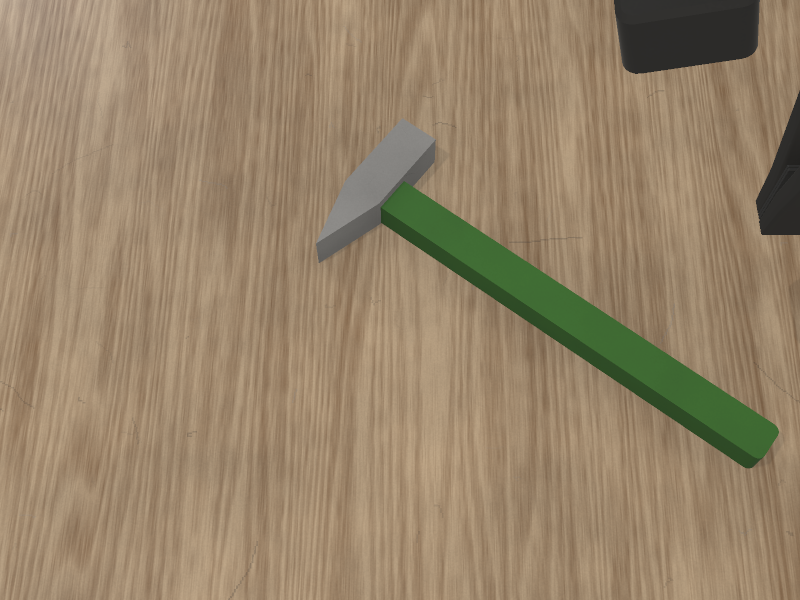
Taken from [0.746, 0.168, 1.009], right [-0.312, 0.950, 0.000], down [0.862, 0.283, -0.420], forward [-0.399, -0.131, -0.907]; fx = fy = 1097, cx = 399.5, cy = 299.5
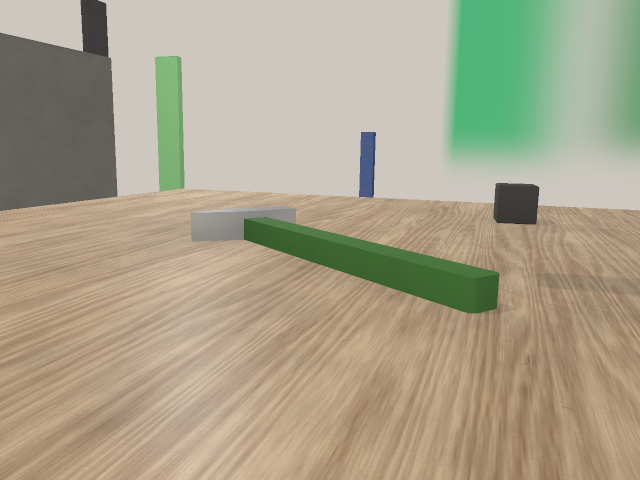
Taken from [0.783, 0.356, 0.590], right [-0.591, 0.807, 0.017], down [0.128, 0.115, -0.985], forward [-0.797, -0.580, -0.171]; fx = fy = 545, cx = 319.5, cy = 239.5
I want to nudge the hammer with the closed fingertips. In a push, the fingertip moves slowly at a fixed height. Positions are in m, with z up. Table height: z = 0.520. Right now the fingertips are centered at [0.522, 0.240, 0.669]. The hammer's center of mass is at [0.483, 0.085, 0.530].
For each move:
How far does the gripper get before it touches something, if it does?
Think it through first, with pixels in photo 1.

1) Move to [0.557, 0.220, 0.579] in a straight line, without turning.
Path of the gripper's tip: [790, 216] to [658, 378]
Height above the table: 0.149 m to 0.059 m
Nothing is in the way.
Answer: All the way
